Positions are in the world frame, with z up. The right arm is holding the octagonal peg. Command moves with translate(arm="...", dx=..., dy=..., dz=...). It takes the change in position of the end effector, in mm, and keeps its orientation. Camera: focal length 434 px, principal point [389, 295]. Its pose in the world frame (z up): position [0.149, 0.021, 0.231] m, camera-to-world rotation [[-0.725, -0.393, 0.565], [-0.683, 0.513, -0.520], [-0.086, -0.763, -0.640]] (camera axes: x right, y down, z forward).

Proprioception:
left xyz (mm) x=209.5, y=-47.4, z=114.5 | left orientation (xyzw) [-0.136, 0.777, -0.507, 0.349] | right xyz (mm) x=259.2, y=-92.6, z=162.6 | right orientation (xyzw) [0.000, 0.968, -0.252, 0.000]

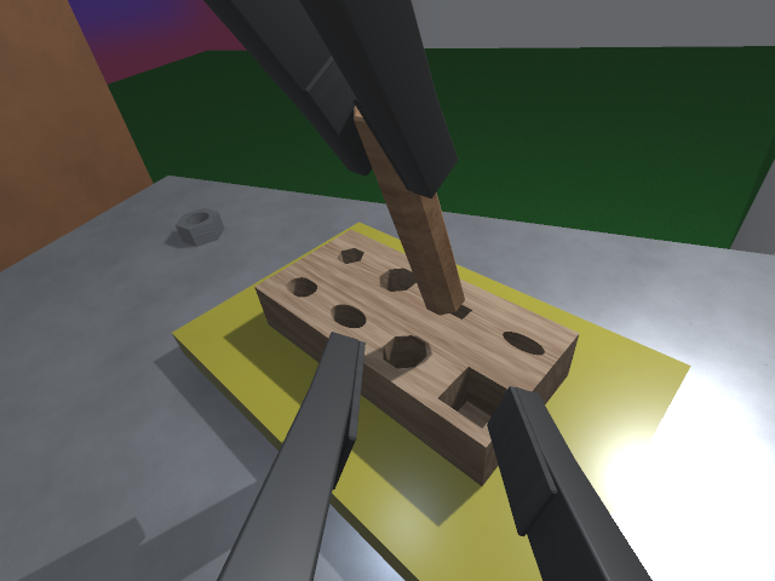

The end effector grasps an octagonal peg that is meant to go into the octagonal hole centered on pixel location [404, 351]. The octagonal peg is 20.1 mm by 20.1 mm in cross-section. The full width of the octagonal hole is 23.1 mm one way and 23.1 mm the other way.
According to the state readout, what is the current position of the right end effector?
x=259.2, y=-92.6, z=162.6
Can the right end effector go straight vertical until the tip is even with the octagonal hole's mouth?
translate(arm="right", dx=0.0, dy=0.0, dz=-24.5)
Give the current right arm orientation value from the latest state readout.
[0.000, 0.968, -0.252, 0.000]
